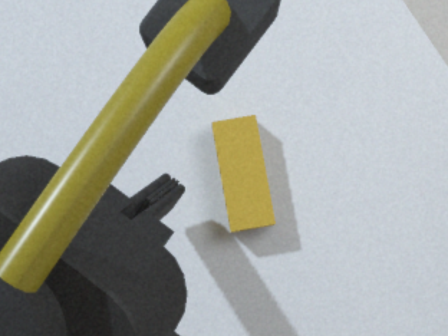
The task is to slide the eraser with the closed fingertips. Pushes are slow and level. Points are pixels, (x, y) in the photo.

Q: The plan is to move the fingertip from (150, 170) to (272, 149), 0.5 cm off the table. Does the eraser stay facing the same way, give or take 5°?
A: No.

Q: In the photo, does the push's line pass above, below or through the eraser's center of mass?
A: Above it

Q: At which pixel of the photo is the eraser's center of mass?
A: (243, 173)

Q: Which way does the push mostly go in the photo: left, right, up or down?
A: right
